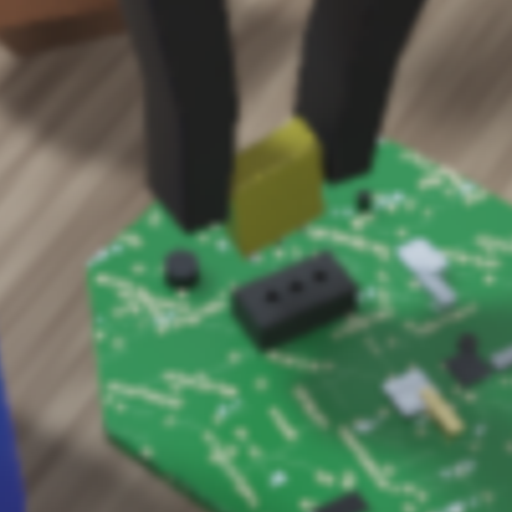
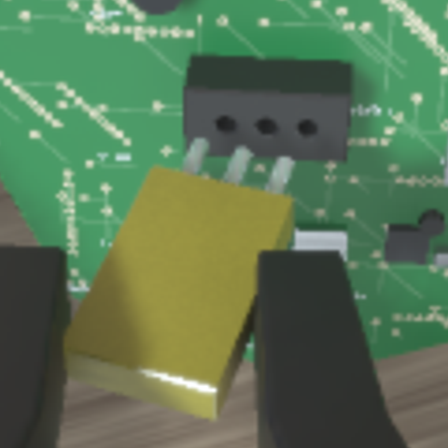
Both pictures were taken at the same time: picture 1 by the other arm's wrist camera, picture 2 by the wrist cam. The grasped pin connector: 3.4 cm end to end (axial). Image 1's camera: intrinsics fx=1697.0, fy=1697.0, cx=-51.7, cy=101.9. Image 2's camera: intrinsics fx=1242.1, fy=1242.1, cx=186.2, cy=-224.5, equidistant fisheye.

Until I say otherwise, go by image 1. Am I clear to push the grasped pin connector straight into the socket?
No. Swing the grasped pin connector's rear end 5 degrees to the right and 16 degrees further from the camera, pivoting on its tip. Move the grasped pin connector 3.8 mm to the right and 1.5 mm nearer to the camera. Then guide it straight in.

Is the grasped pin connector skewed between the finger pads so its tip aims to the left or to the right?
right
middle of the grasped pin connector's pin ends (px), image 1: (278, 242)
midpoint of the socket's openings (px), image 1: (296, 286)
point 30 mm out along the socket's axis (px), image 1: (306, 172)
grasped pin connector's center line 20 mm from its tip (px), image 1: (270, 192)
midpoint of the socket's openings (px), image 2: (266, 128)
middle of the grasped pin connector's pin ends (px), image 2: (243, 153)
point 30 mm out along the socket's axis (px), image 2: (250, 294)
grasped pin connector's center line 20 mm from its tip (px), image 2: (184, 283)
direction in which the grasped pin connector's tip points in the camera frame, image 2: [0.34, -0.48, 0.81]
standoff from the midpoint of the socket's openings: 9.8 mm
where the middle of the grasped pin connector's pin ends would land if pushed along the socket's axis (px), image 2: (249, 104)
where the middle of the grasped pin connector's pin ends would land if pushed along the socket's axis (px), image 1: (275, 277)
